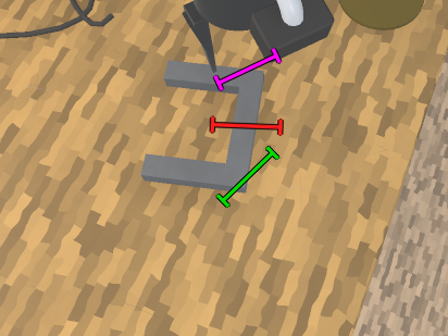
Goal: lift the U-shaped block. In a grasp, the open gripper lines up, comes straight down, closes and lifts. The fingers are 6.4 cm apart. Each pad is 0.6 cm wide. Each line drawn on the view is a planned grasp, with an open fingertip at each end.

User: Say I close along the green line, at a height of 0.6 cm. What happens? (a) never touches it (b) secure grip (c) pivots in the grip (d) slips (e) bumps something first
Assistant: d
